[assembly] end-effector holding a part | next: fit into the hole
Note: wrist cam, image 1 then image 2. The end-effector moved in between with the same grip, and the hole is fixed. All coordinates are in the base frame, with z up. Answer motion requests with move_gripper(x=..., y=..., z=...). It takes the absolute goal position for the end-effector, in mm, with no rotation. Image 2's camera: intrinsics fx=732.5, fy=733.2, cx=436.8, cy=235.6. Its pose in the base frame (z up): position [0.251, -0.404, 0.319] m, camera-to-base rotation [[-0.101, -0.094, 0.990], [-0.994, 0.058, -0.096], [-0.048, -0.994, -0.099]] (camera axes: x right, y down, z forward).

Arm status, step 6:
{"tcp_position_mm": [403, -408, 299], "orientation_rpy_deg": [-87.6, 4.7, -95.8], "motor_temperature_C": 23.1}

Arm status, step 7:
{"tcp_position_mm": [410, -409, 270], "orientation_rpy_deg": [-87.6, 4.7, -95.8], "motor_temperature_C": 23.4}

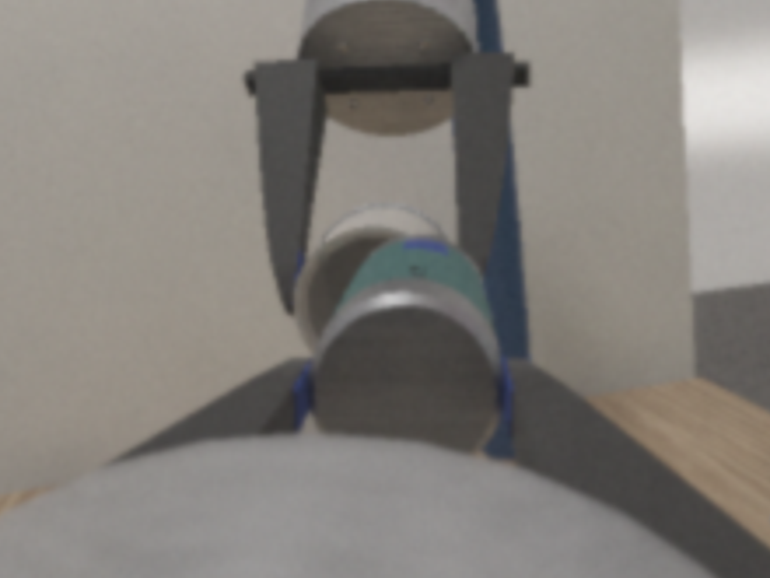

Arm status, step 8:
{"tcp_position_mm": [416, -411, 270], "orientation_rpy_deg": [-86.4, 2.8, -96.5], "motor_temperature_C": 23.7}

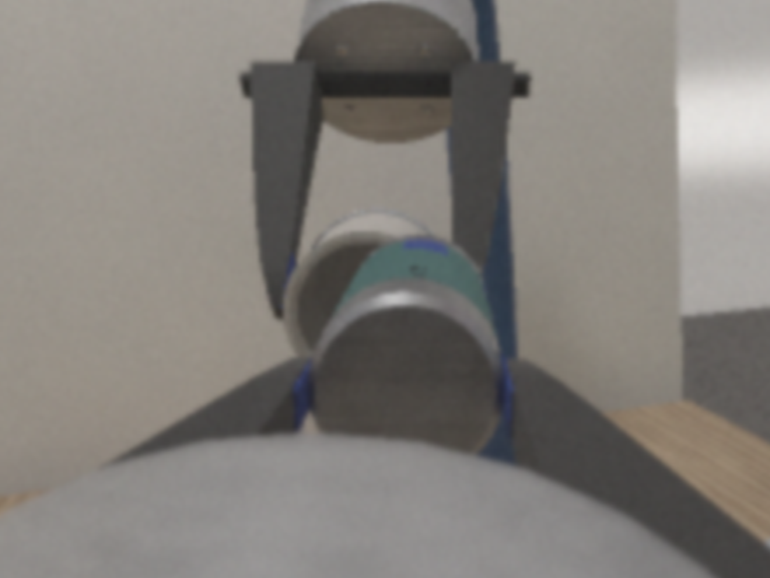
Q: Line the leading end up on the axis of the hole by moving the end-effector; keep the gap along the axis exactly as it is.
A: move_gripper(x=418, y=-394, z=266)
